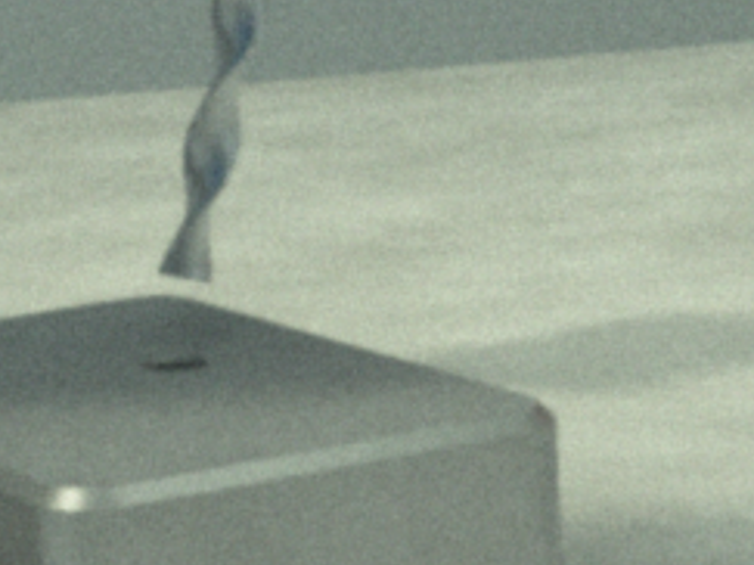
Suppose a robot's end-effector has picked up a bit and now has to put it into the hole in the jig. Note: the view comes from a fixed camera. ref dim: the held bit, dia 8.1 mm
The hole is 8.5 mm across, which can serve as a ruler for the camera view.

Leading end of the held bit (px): (184, 278)
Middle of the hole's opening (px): (177, 363)
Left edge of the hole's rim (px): (145, 365)
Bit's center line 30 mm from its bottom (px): (226, 75)
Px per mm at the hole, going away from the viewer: 1.5
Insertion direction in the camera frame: [0.09, 0.97, 0.21]
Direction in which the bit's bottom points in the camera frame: [-0.19, 0.98, 0.08]
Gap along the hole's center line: 0.48 cm
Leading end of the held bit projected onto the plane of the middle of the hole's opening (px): (186, 310)
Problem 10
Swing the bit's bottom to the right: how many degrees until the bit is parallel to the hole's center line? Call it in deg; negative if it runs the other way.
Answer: 16
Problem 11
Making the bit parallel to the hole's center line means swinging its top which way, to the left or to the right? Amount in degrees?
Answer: Left, 16 degrees
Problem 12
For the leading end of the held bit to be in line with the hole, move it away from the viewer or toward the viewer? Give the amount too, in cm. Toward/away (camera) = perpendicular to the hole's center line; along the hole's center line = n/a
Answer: Toward, 3.74 cm
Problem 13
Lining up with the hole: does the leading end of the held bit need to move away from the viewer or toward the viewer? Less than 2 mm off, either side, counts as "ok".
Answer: Toward
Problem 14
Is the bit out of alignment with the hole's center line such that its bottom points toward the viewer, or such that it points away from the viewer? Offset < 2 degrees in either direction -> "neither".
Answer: Toward
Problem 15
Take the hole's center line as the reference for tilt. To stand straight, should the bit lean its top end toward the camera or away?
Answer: toward
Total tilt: 18 degrees
